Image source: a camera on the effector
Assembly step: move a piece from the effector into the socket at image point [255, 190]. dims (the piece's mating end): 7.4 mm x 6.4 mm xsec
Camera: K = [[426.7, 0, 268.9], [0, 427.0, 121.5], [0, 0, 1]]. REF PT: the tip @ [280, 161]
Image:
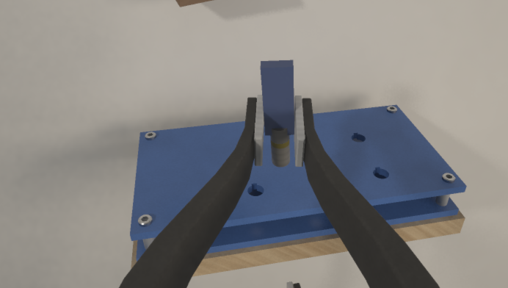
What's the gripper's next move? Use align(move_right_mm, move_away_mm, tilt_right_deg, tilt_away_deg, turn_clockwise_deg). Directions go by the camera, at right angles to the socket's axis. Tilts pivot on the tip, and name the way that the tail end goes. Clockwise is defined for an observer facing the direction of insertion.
align(-9.7, 17.1, 3, 6, -12)
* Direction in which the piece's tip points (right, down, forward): [0.05, 0.78, 0.63]
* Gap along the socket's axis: 29.4 mm
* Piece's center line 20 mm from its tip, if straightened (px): [281, 112]
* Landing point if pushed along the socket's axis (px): [279, 220]
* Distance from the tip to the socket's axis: 19.7 mm
